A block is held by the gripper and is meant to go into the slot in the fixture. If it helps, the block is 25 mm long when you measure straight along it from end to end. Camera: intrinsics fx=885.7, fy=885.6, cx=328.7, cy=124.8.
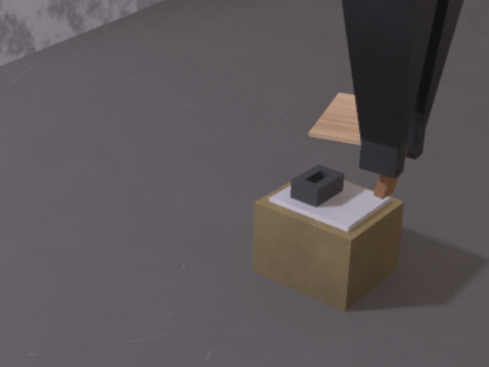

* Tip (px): (383, 194)
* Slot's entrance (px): (318, 176)
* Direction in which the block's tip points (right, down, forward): [-0.29, 0.91, 0.29]
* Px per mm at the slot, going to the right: 1.9
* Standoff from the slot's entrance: 4.1 mm
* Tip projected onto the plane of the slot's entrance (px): (382, 201)
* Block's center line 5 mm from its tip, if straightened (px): (384, 185)
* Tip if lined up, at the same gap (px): (318, 169)
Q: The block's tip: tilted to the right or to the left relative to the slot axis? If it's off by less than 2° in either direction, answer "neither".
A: Left
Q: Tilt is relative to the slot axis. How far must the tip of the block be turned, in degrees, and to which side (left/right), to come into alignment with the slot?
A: 13 degrees, right
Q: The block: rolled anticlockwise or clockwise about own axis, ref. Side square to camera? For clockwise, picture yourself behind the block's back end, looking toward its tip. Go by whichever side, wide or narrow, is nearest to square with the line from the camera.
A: Clockwise
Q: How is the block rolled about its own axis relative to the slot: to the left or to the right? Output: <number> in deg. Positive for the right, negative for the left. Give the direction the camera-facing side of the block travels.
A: 7
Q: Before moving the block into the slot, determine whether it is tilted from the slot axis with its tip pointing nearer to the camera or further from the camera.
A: Nearer
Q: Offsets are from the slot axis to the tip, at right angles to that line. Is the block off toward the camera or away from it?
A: toward
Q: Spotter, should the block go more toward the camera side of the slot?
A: No
